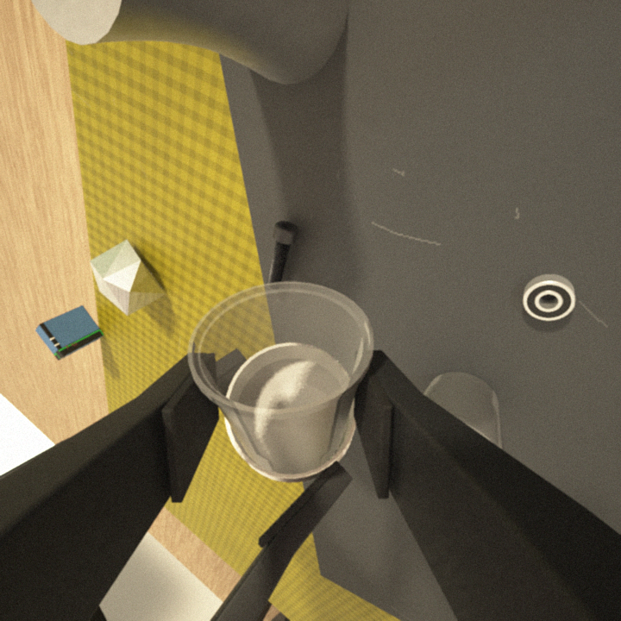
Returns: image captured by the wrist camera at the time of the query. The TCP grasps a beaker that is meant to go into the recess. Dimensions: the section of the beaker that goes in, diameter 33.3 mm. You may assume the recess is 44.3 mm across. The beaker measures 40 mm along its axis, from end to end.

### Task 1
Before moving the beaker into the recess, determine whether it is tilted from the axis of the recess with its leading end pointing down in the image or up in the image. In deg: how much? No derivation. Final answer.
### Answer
Down, 25 degrees

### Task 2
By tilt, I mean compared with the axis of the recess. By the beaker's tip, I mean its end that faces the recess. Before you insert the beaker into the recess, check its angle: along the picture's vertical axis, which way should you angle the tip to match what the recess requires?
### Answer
Up

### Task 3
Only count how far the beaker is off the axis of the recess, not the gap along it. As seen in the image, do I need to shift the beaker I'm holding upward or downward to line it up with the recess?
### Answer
upward

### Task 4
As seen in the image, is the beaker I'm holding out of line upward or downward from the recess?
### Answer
downward

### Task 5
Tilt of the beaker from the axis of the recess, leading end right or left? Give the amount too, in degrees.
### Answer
Right, 2 degrees

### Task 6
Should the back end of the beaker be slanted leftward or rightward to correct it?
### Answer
It should be slanted rightward.

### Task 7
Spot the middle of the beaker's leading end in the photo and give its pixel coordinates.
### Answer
(292, 423)

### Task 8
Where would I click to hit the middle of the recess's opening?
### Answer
(291, 405)

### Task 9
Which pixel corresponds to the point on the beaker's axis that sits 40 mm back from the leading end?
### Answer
(281, 334)

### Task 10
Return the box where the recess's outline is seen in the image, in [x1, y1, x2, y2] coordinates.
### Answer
[228, 345, 353, 473]

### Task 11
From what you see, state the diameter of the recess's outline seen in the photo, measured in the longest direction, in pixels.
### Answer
129 px

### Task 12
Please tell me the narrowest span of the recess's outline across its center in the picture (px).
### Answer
125 px

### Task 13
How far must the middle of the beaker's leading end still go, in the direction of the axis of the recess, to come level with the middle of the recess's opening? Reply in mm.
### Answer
Unclear when looking along the axis: about 1 to 15 mm. A side view would settle it.

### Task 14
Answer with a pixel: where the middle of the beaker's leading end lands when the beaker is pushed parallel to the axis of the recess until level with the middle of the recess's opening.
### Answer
(292, 426)

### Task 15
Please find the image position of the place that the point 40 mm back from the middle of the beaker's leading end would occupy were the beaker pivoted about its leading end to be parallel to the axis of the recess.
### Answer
(285, 400)
